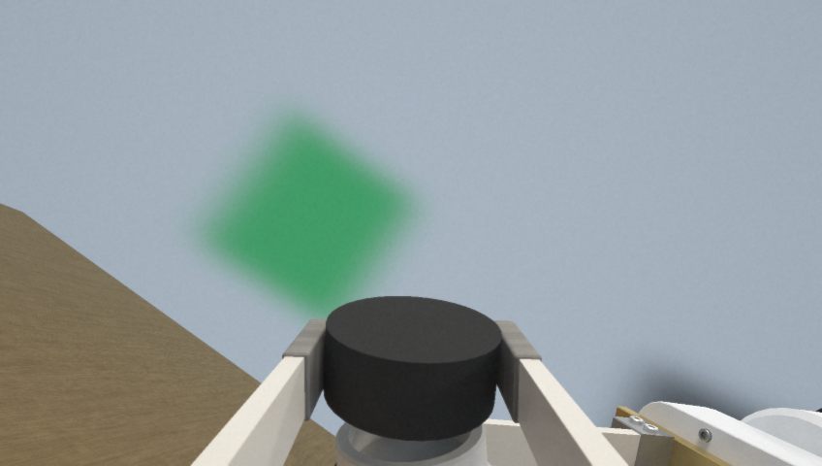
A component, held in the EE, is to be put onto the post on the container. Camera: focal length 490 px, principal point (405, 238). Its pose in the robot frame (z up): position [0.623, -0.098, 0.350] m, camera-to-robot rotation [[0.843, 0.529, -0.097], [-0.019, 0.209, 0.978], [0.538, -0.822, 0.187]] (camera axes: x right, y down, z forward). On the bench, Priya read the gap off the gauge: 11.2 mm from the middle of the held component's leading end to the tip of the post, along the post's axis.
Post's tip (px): (409, 428)
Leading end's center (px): (408, 390)
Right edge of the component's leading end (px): (492, 394)
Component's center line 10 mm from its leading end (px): (411, 356)
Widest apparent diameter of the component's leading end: 171 px
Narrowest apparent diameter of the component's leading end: 87 px
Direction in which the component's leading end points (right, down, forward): [-0.07, 0.98, 0.20]
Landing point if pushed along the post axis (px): (411, 429)
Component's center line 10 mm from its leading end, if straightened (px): (406, 355)
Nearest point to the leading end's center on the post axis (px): (407, 389)
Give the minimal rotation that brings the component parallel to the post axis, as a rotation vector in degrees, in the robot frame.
[-4, -7, -6]
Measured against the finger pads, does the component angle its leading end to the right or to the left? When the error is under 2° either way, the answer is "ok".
Left
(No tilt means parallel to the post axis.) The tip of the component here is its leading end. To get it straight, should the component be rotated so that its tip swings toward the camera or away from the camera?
Toward the camera
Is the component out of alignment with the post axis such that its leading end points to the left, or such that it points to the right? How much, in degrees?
8° left
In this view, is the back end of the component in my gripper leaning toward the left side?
No
